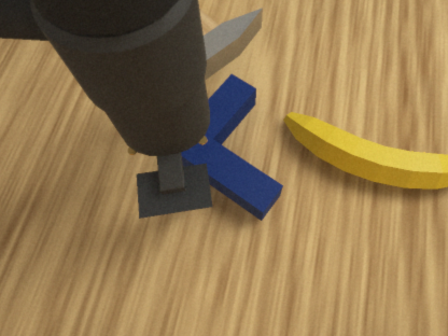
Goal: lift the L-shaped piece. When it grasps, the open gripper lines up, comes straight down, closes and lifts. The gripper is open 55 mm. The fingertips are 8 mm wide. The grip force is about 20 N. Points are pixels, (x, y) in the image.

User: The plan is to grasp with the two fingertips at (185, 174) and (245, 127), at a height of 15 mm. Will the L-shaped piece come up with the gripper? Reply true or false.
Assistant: true
